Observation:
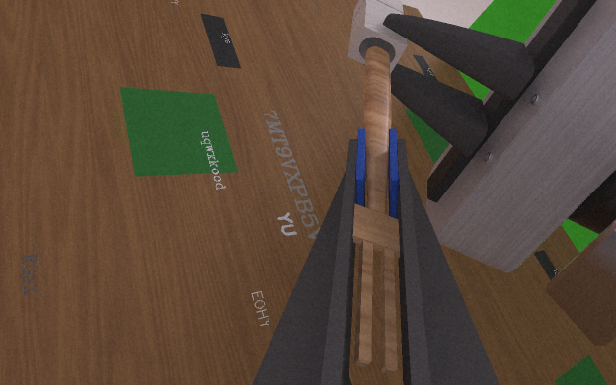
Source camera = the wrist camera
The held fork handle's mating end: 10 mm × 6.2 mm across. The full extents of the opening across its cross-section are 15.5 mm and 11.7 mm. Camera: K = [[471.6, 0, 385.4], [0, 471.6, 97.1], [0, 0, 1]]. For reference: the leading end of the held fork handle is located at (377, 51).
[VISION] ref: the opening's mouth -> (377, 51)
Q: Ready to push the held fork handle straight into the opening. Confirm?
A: Yes. It's lined up and straight, so push it straight in.
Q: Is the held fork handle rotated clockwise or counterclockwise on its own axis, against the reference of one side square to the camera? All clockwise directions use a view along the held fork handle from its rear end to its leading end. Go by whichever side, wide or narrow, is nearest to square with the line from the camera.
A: clockwise
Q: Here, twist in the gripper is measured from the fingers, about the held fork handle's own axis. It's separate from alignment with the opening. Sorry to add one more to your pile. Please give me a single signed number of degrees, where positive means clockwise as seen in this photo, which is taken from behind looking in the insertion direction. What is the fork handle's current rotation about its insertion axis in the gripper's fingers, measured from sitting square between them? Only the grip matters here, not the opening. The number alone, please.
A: 27
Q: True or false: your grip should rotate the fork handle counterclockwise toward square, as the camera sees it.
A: True
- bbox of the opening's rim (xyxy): [359, 37, 395, 65]
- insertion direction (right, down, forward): [-0.01, -0.53, 0.85]
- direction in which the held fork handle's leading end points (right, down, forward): [-0.01, -0.53, 0.85]
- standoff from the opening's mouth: 0.2 mm
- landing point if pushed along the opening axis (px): (377, 51)
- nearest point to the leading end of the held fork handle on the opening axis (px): (377, 51)
